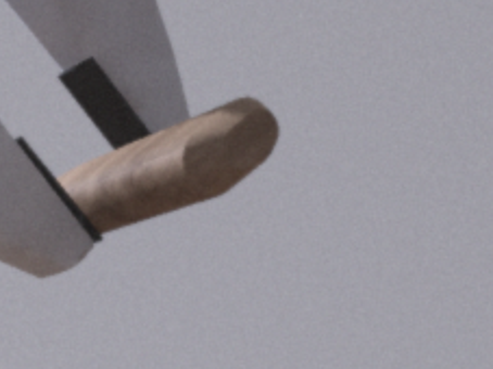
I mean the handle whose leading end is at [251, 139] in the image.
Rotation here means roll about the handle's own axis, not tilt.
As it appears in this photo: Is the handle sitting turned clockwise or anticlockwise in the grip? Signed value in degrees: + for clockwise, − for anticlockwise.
10.2

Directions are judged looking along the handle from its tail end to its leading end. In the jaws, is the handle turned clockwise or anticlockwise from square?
Anticlockwise

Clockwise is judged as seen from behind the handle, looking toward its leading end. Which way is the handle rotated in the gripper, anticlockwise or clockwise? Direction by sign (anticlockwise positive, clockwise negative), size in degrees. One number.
10.2

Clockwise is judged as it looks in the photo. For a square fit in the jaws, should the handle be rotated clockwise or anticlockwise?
Anticlockwise
